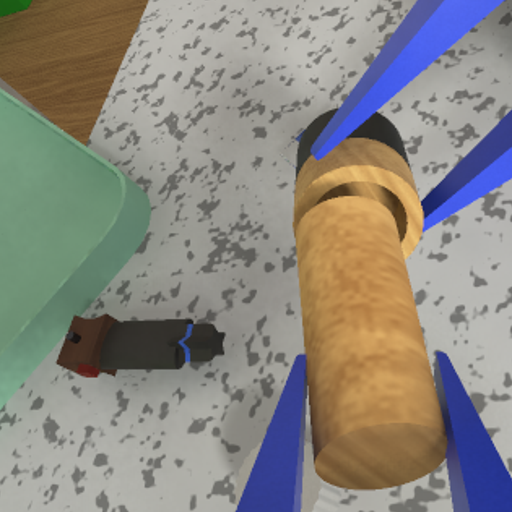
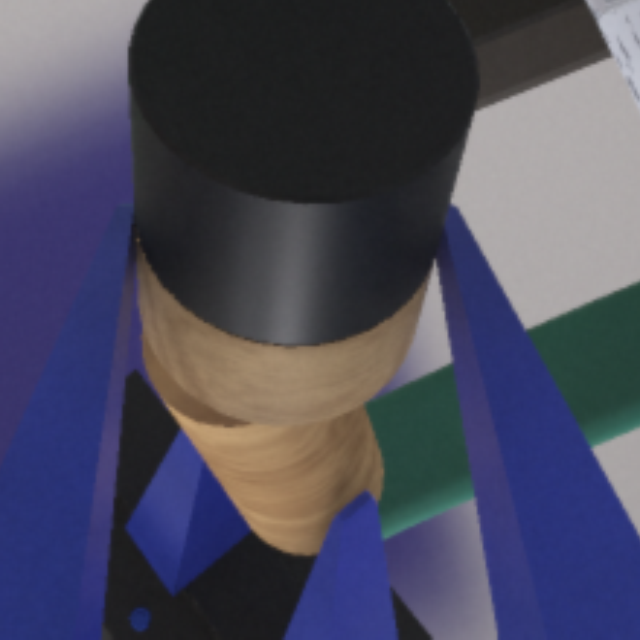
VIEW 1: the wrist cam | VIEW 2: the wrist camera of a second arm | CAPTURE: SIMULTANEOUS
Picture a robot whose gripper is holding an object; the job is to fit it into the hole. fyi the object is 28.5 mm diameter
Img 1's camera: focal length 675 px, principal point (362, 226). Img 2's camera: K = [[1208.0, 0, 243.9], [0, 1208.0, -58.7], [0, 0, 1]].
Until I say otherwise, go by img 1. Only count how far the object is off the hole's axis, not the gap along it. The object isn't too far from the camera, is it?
No, it isn't.
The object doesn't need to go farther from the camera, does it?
Yes, it does.
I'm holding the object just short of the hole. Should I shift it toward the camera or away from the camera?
I should shift it away from the camera.
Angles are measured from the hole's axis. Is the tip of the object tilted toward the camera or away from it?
toward
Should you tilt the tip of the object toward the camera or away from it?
away
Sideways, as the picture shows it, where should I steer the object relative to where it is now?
Further right
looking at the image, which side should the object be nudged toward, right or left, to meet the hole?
right
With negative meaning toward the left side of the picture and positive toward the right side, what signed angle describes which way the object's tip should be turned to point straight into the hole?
+3°
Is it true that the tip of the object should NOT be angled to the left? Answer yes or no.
yes
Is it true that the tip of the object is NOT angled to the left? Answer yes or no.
no
